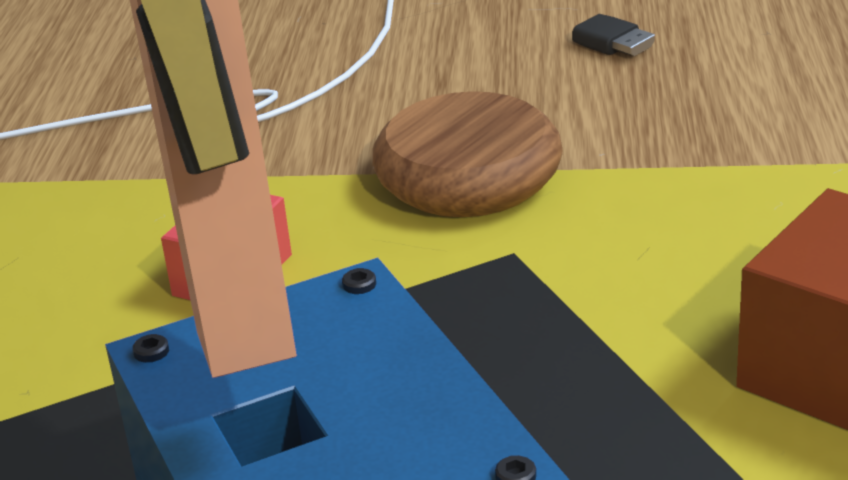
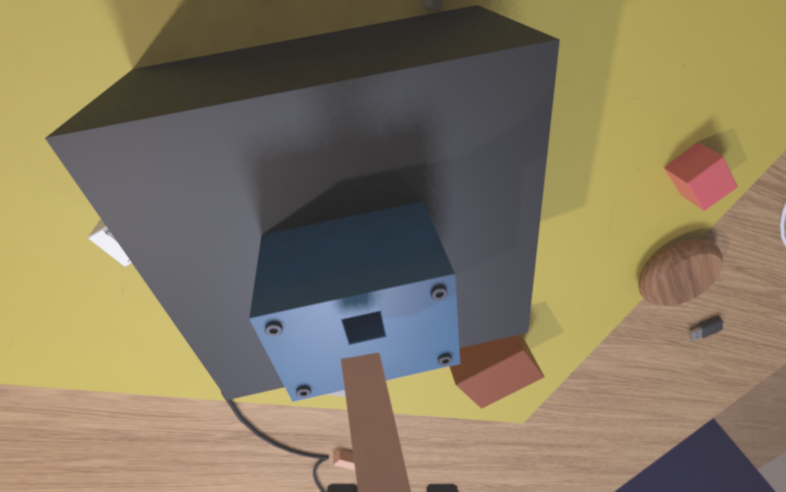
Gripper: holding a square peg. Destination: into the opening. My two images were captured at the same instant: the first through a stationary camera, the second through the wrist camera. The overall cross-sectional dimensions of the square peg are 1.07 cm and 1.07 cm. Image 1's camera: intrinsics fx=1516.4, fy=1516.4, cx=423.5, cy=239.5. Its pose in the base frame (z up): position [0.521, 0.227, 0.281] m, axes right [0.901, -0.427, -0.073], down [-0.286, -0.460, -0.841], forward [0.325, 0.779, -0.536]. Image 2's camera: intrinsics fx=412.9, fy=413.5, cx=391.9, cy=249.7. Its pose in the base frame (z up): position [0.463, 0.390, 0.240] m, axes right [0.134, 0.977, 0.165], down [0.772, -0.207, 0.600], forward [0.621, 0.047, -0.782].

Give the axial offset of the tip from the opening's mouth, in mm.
15.3 mm
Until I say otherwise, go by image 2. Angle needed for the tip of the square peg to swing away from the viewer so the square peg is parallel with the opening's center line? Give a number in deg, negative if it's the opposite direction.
0
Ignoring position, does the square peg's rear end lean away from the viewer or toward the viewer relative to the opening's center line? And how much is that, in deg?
0°
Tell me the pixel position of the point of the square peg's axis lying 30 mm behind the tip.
(380, 475)
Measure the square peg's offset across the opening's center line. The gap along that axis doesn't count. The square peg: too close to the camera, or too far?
Too close
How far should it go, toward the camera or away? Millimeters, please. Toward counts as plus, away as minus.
-1.5 mm
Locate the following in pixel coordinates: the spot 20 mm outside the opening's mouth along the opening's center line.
(372, 382)
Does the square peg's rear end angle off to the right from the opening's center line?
yes
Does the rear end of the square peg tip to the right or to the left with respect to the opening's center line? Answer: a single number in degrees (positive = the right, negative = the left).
2
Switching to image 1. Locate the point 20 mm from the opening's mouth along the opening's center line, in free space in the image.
(248, 303)
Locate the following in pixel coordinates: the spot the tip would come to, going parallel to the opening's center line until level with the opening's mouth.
(262, 439)
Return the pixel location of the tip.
(246, 346)
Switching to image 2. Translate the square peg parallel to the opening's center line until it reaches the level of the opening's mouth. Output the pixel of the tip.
(355, 326)
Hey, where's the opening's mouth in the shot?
(364, 328)
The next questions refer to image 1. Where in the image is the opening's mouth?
(268, 425)
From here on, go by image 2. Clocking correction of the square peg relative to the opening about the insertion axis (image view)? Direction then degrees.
CCW 8 deg
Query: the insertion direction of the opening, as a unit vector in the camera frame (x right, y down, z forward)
[-0.17, -0.60, 0.78]
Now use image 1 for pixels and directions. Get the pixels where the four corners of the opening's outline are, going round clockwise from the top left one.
(212, 415), (293, 387), (325, 435), (241, 465)
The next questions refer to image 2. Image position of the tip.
(361, 366)
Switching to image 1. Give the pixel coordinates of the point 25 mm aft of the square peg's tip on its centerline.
(214, 173)
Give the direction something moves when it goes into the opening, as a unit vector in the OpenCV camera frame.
[0.07, 0.84, 0.54]
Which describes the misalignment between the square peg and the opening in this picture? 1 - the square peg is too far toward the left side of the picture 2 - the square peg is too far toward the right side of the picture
1
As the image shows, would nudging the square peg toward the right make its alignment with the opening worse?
No
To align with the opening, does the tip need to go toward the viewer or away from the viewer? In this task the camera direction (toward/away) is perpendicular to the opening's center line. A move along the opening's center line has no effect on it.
away
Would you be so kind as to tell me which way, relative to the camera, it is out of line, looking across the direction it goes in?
Toward the camera
